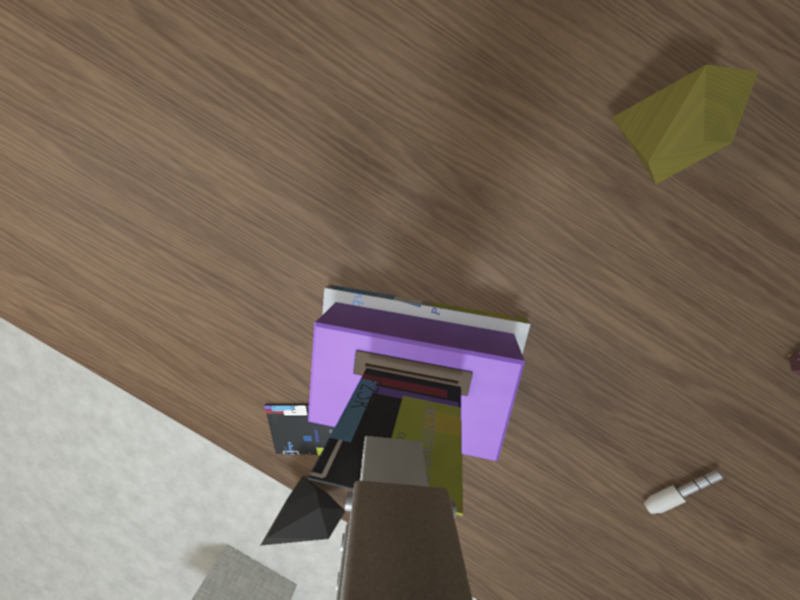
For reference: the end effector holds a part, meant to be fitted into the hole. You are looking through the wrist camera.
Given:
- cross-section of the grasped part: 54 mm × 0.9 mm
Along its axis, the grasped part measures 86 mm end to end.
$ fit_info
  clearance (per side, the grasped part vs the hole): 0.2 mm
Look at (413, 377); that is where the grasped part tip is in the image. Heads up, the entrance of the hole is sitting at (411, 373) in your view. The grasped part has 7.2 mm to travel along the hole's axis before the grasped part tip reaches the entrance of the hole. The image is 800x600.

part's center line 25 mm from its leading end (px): (407, 401)
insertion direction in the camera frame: [0.14, -0.30, 0.94]
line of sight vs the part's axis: 28°
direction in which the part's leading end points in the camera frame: [0.15, -0.27, 0.95]
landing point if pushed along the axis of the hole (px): (414, 371)
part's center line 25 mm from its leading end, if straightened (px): (407, 402)

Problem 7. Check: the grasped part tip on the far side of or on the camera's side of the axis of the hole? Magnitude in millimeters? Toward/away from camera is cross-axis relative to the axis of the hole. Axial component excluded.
1.9 mm to the camera's side

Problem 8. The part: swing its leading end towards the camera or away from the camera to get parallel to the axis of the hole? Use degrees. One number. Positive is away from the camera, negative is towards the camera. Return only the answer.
-2

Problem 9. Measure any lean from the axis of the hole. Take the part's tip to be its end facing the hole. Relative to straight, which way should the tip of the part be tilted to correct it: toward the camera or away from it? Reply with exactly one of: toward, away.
toward

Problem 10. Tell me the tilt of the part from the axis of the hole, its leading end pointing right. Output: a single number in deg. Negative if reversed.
1
